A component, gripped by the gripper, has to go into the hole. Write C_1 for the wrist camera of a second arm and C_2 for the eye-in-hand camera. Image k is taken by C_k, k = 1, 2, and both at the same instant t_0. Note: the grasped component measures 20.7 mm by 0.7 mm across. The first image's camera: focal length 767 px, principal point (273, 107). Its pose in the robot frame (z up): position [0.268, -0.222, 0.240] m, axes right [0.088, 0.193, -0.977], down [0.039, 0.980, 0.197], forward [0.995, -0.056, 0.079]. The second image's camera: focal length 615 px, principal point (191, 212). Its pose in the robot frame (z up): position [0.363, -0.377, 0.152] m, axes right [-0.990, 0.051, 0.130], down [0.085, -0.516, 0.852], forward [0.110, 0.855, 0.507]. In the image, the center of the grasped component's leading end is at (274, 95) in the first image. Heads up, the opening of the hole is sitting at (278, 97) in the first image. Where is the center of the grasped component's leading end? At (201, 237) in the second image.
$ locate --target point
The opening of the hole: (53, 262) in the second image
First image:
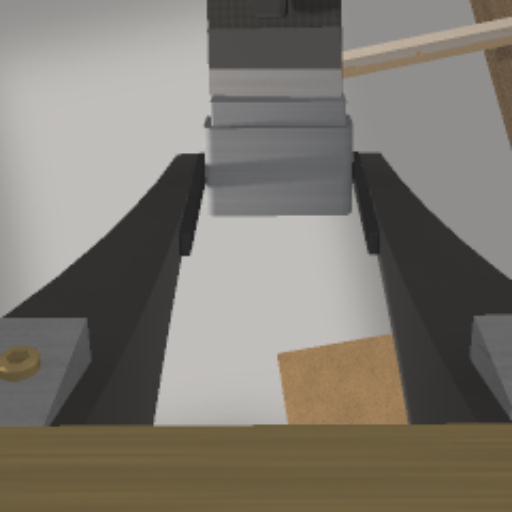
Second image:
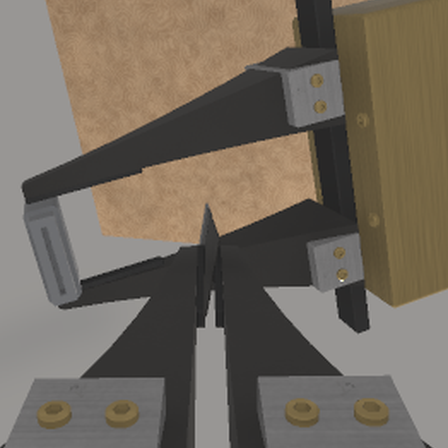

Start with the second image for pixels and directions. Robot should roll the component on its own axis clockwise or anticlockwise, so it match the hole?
anticlockwise
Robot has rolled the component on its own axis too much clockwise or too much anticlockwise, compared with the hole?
clockwise
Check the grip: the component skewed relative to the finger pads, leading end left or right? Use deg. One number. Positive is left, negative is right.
6
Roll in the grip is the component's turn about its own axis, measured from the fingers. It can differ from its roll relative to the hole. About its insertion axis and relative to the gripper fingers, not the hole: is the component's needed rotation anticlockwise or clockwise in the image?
anticlockwise
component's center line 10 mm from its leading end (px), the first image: (272, 28)
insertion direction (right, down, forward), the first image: [0.01, 0.96, 0.27]
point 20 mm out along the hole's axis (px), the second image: (55, 289)
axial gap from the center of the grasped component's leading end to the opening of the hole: 11.5 mm
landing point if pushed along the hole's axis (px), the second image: (191, 225)
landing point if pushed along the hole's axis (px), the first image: (275, 168)
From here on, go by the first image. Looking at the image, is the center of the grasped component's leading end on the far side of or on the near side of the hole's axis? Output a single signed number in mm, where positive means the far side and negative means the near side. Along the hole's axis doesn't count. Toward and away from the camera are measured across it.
-42.2
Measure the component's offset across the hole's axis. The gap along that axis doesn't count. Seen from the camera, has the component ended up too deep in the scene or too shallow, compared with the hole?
Too shallow
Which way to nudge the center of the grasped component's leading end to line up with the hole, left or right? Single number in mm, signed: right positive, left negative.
0.6
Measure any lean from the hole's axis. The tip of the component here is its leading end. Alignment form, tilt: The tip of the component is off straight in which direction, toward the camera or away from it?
The tip is off straight by 9° toward the camera.
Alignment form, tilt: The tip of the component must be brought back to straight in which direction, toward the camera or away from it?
The tip must be brought back 9° away from the camera.
